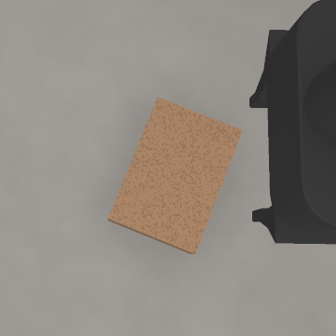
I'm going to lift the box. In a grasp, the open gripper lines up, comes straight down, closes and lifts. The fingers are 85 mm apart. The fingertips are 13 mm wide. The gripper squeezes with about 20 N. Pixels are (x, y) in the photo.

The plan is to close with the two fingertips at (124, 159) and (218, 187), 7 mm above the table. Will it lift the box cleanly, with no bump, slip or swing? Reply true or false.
true
